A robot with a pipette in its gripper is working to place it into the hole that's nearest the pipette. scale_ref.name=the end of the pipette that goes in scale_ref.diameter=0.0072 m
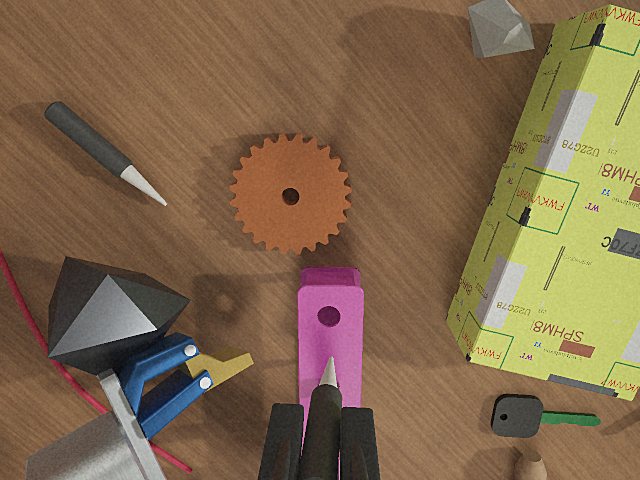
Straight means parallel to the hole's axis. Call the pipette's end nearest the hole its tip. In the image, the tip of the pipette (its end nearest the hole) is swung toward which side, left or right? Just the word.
right

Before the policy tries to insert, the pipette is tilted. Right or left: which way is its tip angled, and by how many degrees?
Right, 4 degrees

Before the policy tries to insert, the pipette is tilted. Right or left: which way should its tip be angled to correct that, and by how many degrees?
Left, 4 degrees

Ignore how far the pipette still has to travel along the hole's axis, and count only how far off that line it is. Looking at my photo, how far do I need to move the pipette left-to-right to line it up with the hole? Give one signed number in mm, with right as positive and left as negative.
-1.0 mm

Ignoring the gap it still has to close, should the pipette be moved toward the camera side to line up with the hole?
No

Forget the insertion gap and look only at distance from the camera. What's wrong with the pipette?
Too close to the camera.

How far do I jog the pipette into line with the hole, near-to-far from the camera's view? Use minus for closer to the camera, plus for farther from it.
+1.0 mm
